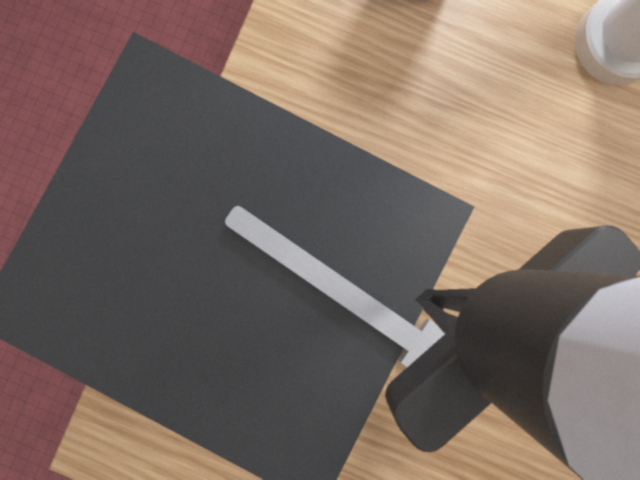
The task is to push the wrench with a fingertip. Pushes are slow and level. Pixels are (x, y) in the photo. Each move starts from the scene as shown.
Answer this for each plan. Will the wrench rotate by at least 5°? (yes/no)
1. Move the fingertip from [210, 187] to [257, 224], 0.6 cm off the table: no
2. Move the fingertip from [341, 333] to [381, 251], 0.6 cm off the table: yes
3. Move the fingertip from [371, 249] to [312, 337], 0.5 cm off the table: yes
